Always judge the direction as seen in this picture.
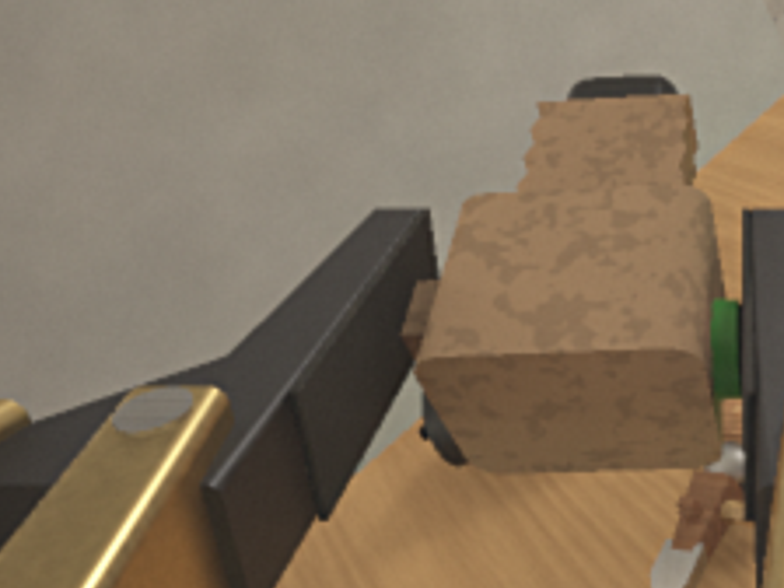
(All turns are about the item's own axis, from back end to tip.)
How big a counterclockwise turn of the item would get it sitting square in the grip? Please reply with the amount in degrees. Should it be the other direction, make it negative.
-5
